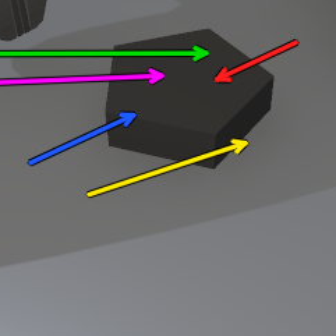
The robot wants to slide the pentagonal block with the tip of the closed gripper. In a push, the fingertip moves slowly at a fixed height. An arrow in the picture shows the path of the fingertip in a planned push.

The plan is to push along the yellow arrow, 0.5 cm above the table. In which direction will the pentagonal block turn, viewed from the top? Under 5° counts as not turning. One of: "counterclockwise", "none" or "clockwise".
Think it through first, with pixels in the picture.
The push goes from (89, 194) to (245, 143).
In the picture, it goes mostly right.
The center of mass is at (183, 93).
The push's line passes below the center of mass.
Pushing right, below the center of mass, turns it counterclockwise.
Answer: counterclockwise
